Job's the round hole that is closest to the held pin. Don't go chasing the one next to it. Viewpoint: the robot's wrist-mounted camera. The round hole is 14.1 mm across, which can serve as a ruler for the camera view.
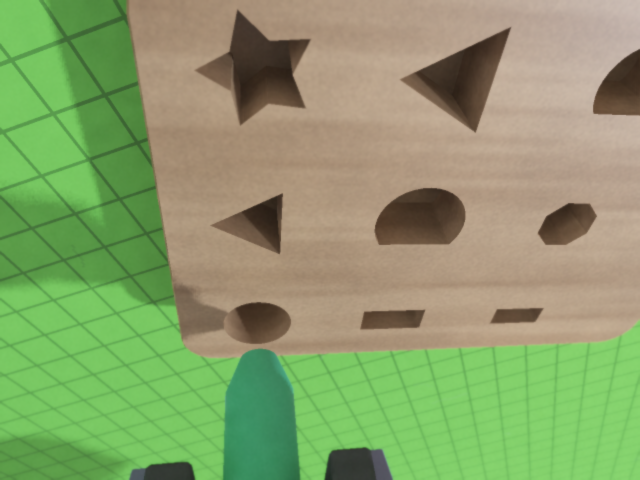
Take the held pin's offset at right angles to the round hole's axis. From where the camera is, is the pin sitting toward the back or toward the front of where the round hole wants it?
front

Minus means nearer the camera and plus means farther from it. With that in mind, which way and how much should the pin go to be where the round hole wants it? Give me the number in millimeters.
+1 mm

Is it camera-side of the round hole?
Yes.
